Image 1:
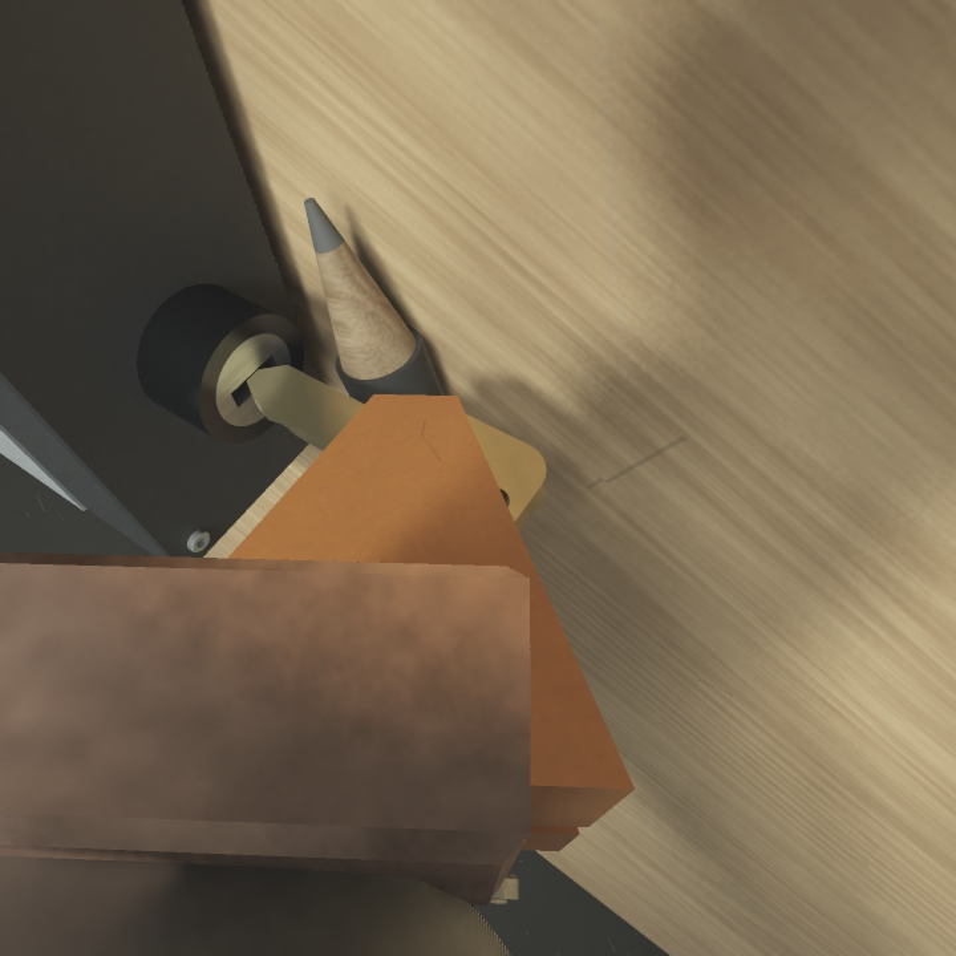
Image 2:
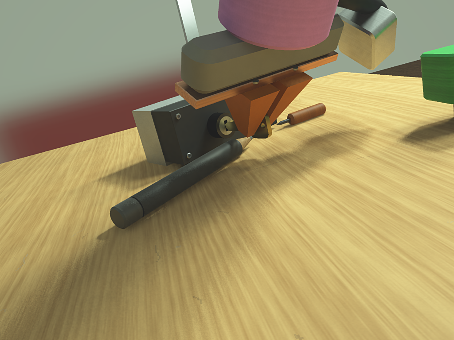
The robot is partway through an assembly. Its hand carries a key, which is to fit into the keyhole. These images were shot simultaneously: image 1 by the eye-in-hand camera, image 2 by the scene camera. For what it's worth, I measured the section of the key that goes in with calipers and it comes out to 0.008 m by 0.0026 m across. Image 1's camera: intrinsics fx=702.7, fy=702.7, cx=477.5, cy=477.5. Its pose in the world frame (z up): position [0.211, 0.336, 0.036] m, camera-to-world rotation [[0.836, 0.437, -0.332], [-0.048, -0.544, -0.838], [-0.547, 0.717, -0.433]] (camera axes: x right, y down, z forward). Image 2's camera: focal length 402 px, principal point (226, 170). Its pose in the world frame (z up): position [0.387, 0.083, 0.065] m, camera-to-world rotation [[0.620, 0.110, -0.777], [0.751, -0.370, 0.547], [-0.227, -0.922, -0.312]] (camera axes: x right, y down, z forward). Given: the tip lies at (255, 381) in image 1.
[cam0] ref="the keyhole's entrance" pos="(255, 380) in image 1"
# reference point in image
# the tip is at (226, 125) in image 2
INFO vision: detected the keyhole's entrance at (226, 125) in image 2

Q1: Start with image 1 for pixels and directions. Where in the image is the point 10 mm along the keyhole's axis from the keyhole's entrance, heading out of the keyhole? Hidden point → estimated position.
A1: (308, 409)

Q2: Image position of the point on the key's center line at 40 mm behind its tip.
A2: (491, 508)

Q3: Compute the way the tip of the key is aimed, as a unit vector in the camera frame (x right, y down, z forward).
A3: [-0.82, -0.43, 0.37]

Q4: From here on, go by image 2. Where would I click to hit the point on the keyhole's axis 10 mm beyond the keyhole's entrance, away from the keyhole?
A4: (234, 125)

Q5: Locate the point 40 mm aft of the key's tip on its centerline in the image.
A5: (264, 125)

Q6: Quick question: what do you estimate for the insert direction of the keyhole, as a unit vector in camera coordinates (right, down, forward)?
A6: [-0.62, -0.11, 0.78]

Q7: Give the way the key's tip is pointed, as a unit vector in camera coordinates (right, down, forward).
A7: [-0.64, -0.08, 0.76]

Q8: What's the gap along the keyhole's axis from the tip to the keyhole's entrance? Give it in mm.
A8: 0 mm

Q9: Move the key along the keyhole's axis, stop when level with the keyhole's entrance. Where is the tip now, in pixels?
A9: (226, 125)

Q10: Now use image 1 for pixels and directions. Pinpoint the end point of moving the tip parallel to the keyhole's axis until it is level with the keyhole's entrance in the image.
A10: (254, 380)

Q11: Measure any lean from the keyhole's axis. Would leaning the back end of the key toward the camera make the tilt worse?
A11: Yes

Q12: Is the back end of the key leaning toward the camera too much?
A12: Yes
